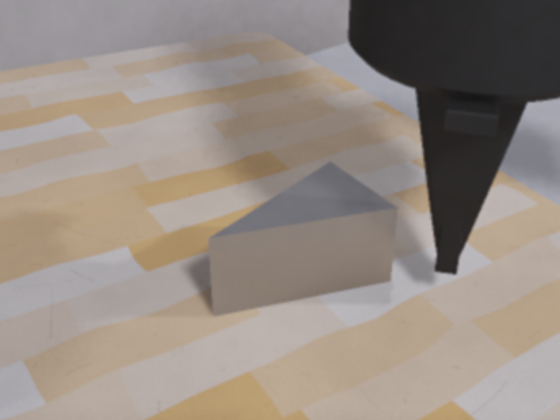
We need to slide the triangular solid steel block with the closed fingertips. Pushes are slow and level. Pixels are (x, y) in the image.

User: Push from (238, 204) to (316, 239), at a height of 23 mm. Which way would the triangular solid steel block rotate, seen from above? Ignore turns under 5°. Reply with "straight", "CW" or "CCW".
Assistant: CCW
